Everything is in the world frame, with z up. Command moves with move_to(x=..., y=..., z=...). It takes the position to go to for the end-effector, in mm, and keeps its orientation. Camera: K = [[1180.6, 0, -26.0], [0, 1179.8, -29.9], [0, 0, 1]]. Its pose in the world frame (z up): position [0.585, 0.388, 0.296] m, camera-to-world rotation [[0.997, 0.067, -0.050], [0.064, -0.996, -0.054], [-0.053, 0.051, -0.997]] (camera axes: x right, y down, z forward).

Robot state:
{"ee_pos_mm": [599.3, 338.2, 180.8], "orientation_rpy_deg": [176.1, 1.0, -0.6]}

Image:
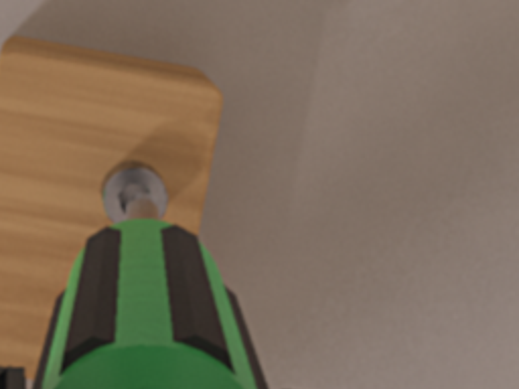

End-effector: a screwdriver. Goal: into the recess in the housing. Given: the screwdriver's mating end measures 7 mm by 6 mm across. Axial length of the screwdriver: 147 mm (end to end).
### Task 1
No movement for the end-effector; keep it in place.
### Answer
move_to(x=599.3, y=338.2, z=180.8)
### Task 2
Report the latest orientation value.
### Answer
[176.1, 1.0, -0.6]
